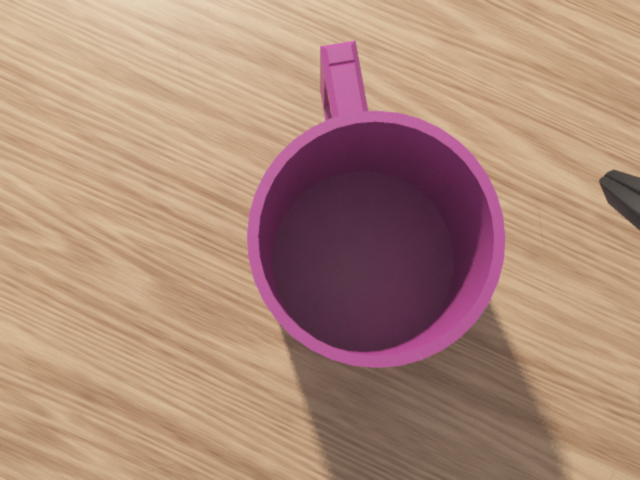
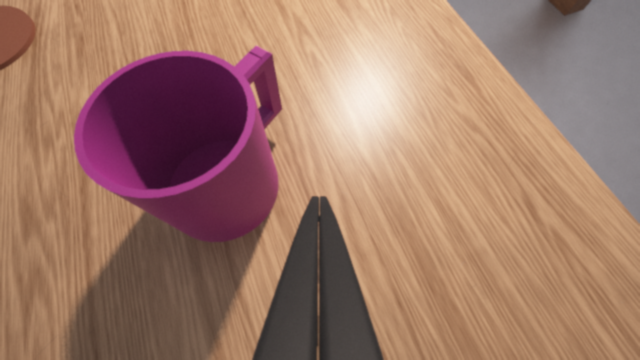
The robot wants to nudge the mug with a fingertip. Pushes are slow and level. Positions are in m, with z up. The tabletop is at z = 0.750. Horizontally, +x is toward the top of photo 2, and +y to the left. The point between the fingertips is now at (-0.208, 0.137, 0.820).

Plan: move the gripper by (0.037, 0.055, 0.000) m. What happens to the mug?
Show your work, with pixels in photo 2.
The push goes from (319, 205) to (207, 133).
In photo 2, it goes mostly left.
The center of mass is at (212, 156). Projected to the push's height, it's at (189, 123).
The push's line passes through the center of mass.
Pushing left, through the center of mass, slides it with almost no turn.
Answer: It slides along with almost no turn.
